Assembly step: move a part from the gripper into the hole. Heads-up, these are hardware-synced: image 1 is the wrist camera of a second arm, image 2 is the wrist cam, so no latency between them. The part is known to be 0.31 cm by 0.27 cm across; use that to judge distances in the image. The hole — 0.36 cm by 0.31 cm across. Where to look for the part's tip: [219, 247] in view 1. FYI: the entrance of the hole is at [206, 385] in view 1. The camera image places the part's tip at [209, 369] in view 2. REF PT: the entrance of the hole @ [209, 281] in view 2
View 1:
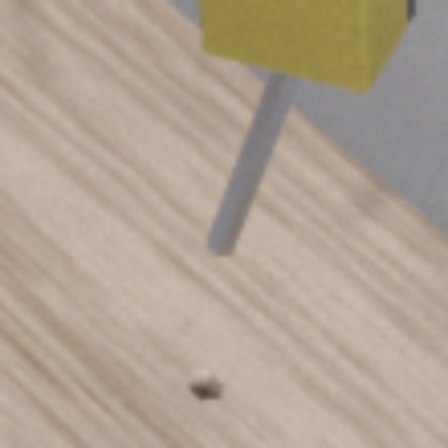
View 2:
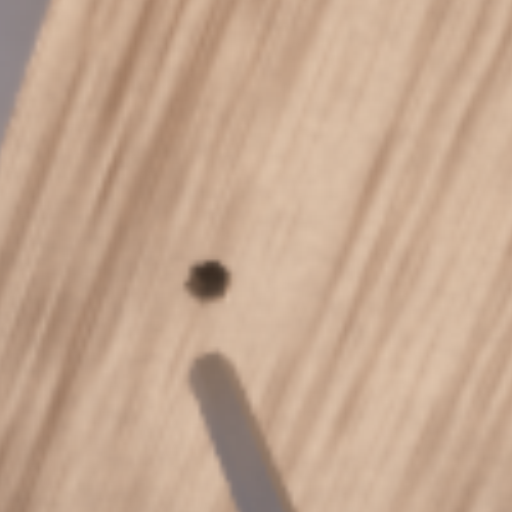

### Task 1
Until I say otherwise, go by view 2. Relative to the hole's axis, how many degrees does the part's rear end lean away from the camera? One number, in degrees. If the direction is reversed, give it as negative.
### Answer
+1.9
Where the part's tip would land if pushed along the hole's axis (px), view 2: [210, 251]
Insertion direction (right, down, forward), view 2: [-0.08, -0.34, 0.94]

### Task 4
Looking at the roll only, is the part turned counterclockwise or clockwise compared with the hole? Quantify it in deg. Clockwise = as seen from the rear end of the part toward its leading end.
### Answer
Hard to tell from this view: somewhere between 18.0° clockwise and 13.0° counterclockwise. I'd look again from closer, or from another side.

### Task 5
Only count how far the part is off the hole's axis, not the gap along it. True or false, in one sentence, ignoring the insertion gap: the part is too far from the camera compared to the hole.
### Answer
False, it is not too far from the camera.

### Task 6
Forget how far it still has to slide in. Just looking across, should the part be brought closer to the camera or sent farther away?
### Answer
farther away
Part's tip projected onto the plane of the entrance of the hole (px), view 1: [184, 374]
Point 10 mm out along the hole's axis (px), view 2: [209, 343]
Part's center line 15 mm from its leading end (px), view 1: [270, 115]
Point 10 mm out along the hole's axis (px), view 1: [225, 319]
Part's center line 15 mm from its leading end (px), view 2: [260, 496]

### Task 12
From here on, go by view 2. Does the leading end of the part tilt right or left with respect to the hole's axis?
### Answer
Left

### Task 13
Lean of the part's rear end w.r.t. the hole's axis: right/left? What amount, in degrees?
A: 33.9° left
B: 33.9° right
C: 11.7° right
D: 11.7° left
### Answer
C
